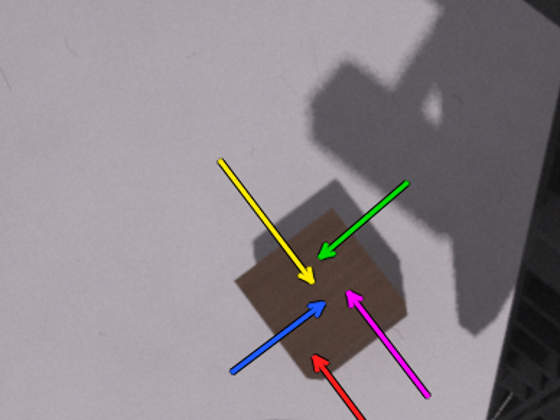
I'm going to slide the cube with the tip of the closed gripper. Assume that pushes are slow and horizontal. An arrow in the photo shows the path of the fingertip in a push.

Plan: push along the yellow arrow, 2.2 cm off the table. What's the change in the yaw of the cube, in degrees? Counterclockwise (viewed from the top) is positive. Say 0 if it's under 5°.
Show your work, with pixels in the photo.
The push goes from [220, 161] to [311, 281].
In the photo, it goes mostly down.
The center of mass is at [327, 299].
The push's line passes through the center of mass.
Pushing down, through the center of mass, slides it with almost no turn.
Answer: 0
